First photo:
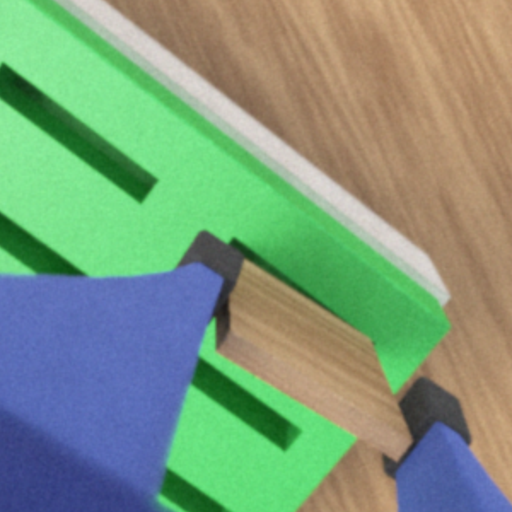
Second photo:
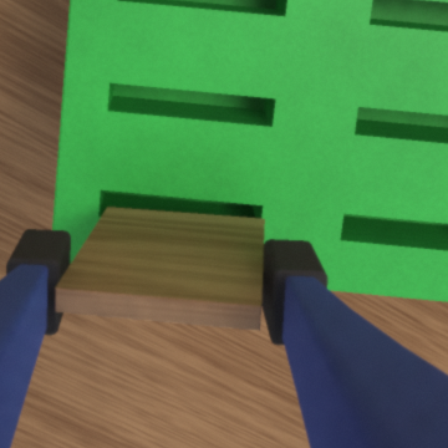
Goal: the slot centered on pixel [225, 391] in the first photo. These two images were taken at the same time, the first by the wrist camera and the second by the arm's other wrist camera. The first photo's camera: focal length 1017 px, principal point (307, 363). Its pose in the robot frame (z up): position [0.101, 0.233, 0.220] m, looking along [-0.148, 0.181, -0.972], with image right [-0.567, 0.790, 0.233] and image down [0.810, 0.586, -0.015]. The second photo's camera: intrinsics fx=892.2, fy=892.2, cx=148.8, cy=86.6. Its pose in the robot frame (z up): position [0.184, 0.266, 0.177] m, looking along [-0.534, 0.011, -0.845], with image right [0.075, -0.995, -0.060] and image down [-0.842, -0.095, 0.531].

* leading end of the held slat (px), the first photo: (294, 302)
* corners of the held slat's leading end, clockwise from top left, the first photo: (226, 247), (370, 338), (357, 354), (214, 265)
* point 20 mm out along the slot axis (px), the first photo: (216, 429)
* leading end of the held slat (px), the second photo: (185, 221)
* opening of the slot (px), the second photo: (191, 104)
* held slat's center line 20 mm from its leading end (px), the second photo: (174, 255)
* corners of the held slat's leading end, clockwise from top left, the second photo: (107, 206), (264, 218), (263, 237), (107, 225)
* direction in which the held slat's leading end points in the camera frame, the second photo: [0.14, -0.15, 0.98]
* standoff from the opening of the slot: 4.6 mm
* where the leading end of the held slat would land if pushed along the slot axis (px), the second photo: (184, 214)
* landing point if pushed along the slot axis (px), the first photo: (294, 296)

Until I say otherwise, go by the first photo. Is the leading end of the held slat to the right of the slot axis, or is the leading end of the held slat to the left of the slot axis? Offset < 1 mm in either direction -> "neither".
right

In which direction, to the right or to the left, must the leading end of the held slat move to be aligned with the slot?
left

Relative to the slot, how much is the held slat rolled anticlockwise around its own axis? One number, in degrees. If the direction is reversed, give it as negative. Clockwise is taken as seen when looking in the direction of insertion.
3

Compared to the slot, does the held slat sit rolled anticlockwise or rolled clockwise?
anticlockwise

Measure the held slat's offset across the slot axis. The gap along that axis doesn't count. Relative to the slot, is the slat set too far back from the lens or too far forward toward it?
Too far forward toward the lens, 20.9 mm.

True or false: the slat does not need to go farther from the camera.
False

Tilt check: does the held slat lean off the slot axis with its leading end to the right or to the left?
left

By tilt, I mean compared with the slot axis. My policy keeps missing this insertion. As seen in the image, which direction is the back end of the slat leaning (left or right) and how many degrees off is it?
Right, 6 degrees

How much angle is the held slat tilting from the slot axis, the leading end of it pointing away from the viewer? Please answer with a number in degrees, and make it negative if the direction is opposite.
-3

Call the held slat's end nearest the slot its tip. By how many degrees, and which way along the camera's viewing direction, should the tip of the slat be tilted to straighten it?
3° away from the camera
